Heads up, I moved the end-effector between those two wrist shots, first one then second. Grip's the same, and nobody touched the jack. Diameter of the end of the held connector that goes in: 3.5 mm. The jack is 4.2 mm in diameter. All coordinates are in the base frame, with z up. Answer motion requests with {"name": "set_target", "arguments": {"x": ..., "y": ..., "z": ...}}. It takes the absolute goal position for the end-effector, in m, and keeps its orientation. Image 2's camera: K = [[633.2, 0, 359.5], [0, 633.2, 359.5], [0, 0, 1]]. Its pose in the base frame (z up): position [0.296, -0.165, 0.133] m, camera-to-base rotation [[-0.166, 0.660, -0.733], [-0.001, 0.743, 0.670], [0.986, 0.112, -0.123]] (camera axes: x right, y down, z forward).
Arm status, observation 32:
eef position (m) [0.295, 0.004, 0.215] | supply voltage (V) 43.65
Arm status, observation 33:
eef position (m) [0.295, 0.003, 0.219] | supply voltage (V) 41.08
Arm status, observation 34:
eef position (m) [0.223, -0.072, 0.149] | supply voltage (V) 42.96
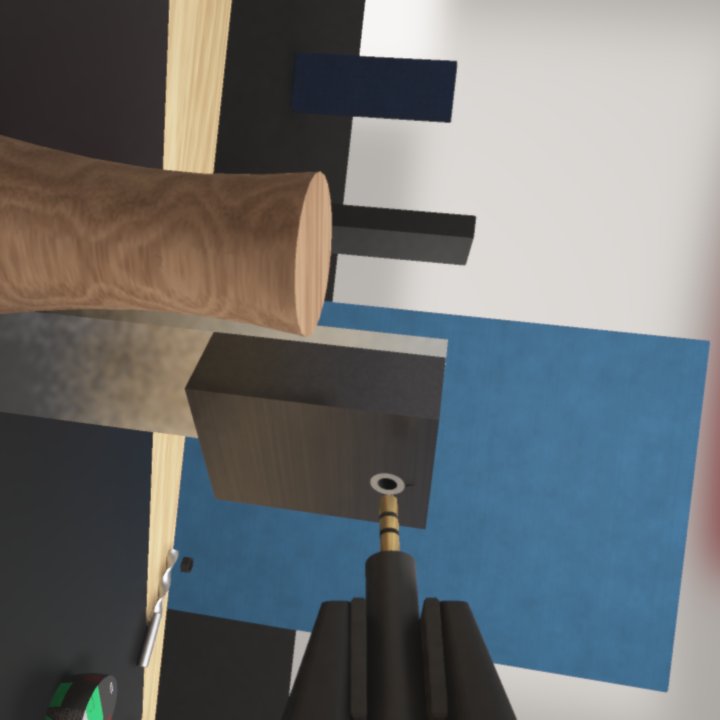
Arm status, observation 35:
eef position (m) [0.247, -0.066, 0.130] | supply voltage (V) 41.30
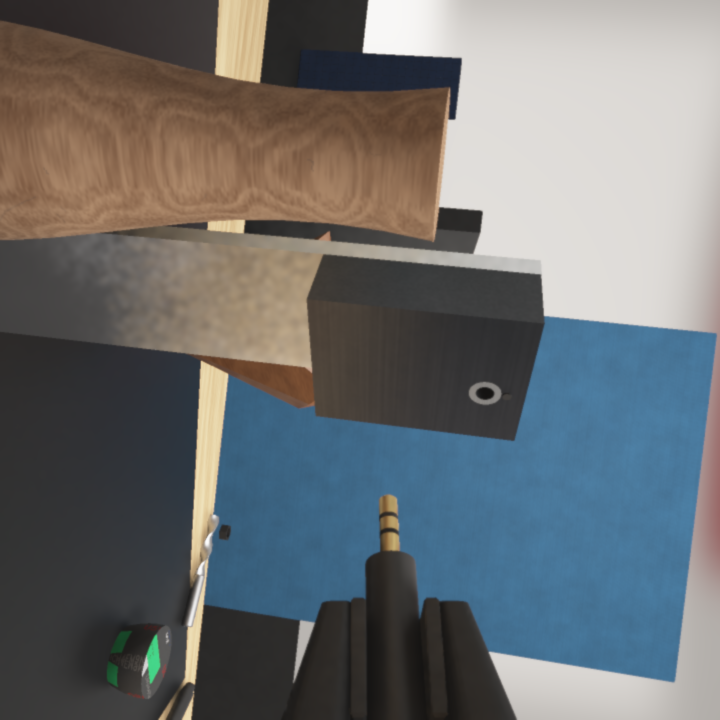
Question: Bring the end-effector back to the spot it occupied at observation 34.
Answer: {"name": "set_target", "arguments": {"x": 0.223, "y": -0.072, "z": 0.149}}

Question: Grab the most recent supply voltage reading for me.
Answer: 41.30 V
